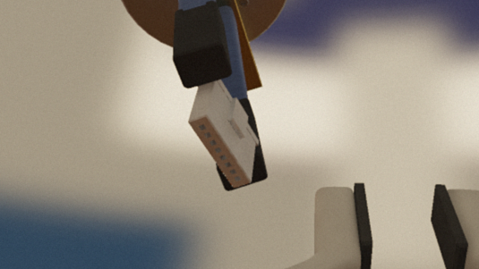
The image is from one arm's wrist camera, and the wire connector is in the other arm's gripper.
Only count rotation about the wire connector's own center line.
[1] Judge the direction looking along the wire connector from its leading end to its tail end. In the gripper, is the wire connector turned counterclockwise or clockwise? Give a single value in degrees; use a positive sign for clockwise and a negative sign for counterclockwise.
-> -10

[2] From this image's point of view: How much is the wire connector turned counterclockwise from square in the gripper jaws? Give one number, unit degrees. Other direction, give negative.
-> 10

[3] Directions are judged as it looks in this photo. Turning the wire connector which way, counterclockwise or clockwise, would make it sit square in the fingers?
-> clockwise

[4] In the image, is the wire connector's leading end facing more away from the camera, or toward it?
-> toward
